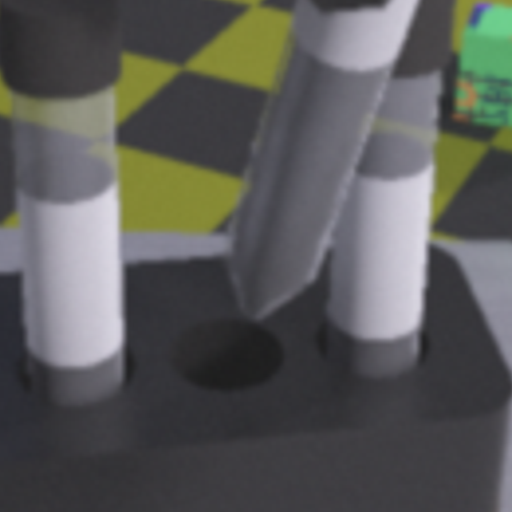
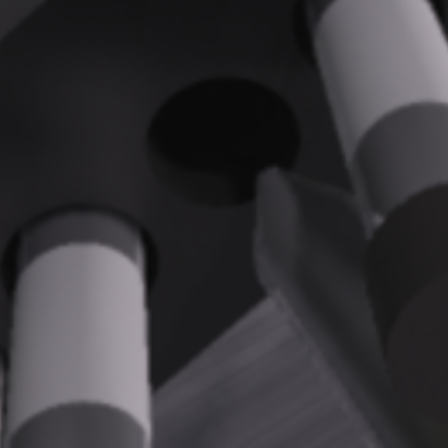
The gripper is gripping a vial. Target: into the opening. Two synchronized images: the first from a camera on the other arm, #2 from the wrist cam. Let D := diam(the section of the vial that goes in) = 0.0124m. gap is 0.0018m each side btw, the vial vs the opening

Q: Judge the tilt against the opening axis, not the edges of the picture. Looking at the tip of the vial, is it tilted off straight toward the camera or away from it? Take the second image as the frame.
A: Toward

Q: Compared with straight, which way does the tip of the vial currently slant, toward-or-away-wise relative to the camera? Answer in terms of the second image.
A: Toward the camera

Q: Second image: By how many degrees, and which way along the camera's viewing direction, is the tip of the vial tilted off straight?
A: 7.8° toward the camera

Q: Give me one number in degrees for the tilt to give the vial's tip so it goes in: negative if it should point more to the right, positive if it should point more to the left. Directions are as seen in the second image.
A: -16.3°

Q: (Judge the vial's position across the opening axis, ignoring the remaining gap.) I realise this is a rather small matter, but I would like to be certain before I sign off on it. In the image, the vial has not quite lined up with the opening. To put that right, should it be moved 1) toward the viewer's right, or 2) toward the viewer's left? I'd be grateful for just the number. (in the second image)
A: 2

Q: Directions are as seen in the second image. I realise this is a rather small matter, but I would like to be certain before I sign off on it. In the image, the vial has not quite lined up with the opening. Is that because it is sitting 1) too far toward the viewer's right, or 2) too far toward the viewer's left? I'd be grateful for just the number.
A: 1

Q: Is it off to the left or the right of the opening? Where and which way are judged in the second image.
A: right
